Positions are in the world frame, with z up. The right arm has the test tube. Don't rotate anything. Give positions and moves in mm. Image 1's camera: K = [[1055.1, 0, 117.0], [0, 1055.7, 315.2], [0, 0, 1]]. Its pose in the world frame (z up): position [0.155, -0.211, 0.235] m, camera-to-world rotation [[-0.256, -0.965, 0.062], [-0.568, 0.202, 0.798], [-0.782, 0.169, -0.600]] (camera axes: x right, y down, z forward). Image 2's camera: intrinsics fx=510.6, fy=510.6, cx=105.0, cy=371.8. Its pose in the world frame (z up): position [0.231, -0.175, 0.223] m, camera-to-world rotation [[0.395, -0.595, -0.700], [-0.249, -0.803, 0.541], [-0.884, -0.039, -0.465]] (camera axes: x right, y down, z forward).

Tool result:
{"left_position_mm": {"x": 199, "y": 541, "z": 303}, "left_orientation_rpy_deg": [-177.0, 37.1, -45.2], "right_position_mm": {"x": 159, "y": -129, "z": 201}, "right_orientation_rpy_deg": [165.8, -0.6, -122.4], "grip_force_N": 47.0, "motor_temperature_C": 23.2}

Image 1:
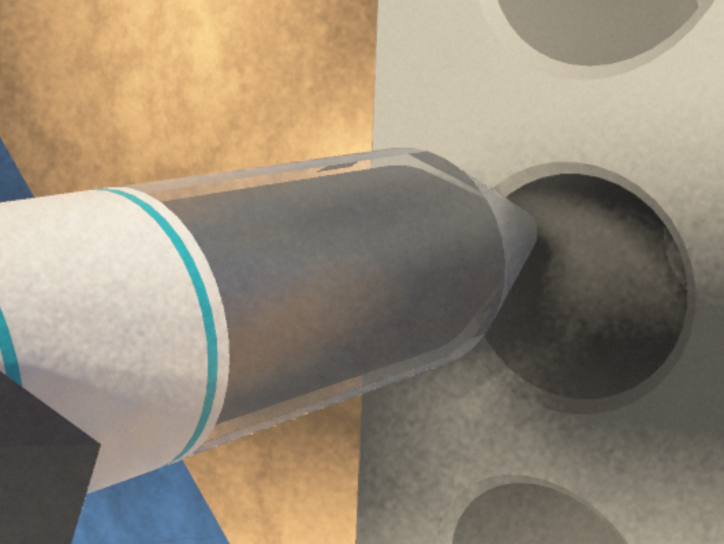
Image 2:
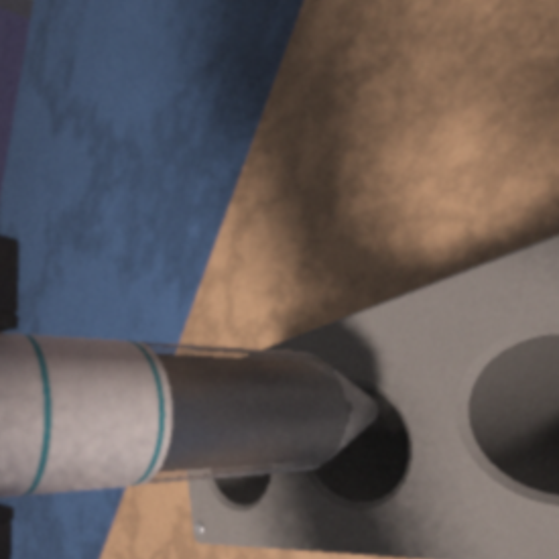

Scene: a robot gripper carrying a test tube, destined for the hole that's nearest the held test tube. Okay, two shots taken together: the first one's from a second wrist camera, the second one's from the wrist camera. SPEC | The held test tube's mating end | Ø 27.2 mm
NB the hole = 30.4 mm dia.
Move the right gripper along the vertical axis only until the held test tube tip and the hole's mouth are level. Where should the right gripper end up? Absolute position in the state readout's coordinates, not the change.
{"x": 159, "y": -129, "z": 201}

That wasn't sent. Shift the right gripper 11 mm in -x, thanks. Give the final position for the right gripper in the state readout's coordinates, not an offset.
{"x": 148, "y": -129, "z": 201}
